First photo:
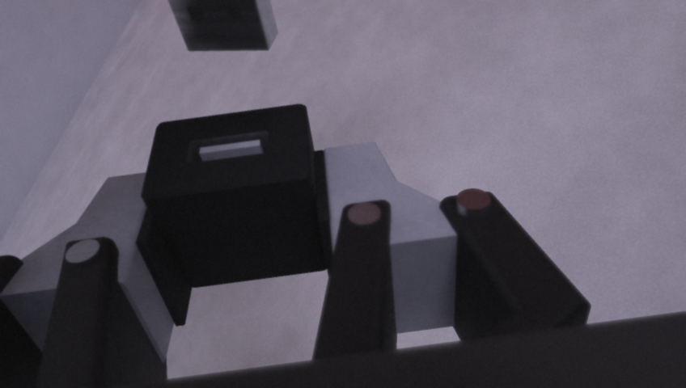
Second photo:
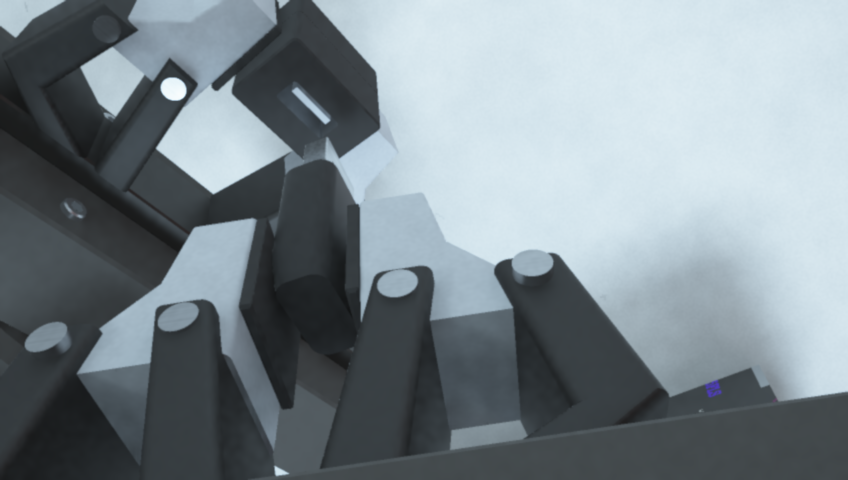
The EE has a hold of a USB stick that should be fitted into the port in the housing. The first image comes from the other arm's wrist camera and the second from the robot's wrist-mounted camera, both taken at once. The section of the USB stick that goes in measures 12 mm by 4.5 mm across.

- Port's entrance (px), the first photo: (228, 146)
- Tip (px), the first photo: (233, 43)
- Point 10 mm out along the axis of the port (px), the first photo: (210, 94)
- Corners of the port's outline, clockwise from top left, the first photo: (189, 141), (268, 130), (268, 152), (186, 163)
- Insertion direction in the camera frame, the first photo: [0.10, 0.68, 0.73]
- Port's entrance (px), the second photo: (308, 110)
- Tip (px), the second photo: (330, 167)
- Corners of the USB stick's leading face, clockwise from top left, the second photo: (304, 144), (327, 136), (354, 188), (332, 196)
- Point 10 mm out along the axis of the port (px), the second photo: (305, 137)
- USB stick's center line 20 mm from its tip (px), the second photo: (325, 232)
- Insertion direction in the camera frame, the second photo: [-0.09, -0.65, 0.76]
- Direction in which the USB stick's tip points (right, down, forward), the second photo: [-0.08, -0.61, 0.79]
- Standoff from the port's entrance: 16 mm
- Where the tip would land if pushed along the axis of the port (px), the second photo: (331, 121)
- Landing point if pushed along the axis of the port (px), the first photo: (258, 134)

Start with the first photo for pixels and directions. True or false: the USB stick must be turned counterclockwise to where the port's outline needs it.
True

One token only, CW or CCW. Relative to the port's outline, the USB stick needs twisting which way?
CCW

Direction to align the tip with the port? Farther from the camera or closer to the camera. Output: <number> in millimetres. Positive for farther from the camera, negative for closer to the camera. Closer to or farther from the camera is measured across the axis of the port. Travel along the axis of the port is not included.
-1

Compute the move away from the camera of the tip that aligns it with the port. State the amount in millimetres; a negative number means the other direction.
-1

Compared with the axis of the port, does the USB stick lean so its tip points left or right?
Right

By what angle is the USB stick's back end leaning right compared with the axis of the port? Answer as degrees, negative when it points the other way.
-2

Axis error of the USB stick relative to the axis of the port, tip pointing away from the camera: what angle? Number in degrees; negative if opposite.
-2

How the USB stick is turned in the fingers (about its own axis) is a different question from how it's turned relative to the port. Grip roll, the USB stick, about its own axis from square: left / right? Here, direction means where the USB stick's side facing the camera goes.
Right

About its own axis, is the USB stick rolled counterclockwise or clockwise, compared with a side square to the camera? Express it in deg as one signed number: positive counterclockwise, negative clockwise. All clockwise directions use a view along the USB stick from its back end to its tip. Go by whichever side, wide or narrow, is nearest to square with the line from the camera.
-29
